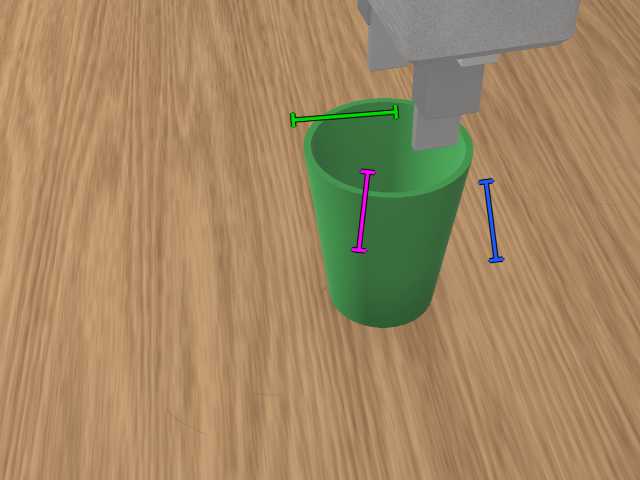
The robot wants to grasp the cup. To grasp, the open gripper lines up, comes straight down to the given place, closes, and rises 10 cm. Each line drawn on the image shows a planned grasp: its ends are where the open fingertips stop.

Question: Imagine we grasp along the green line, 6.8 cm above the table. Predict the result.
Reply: The fingers miss it, and close on air.
